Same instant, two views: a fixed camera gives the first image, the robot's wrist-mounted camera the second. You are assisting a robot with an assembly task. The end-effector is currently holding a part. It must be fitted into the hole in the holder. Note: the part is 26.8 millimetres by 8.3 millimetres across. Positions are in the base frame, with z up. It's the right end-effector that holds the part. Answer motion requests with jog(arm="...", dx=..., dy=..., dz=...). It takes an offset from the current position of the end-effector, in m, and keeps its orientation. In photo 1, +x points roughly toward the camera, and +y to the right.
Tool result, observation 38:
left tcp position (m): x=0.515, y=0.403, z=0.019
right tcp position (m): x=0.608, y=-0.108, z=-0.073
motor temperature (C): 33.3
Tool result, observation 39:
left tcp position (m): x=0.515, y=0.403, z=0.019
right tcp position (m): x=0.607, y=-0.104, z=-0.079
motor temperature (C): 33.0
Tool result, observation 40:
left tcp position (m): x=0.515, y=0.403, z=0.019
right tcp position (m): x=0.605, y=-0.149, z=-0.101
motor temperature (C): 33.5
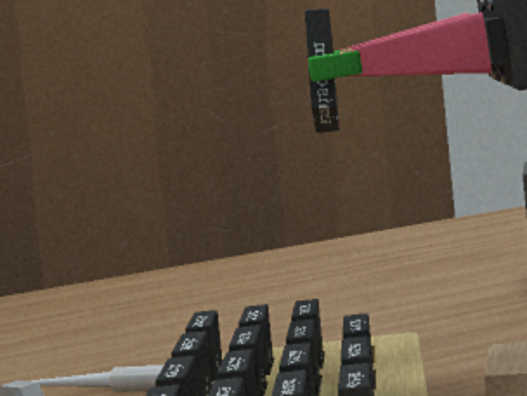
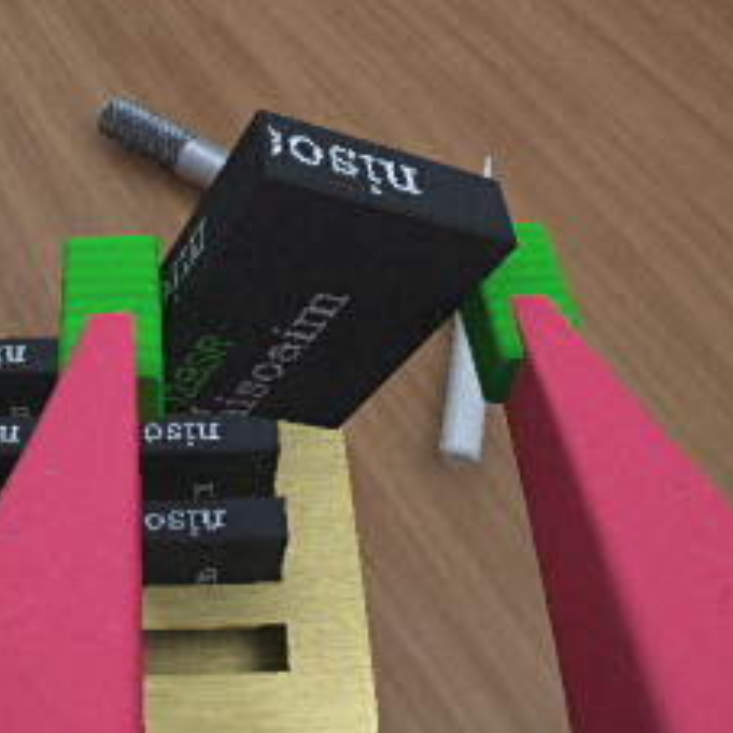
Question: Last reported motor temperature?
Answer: 33.5 C
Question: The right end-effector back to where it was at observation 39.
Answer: jog(arm="right", dx=0.002, dy=0.045, dz=0.022)
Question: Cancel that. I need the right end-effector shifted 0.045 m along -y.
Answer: jog(arm="right", dx=0.000, dy=-0.045, dz=0.000)
